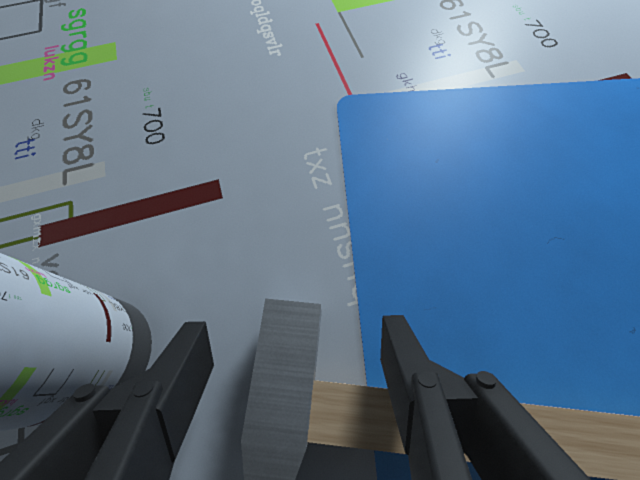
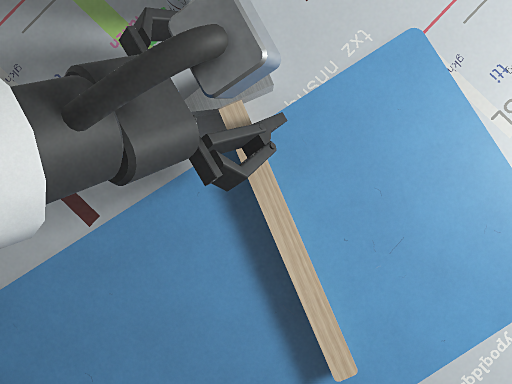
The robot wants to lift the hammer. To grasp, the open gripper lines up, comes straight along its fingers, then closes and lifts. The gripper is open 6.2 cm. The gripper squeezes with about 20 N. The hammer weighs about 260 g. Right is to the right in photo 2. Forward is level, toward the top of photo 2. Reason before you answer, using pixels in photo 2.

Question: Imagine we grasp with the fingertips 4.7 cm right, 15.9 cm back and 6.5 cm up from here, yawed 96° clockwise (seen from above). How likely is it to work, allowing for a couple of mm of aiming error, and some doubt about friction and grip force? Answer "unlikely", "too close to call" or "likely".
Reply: Open fingertips: [283, 341] and [377, 298]
Their height above the table: 8.3 cm
Way in: clear.
Between the pads: nothing. They close 8.5 cm to the side of it.
Answer: unlikely
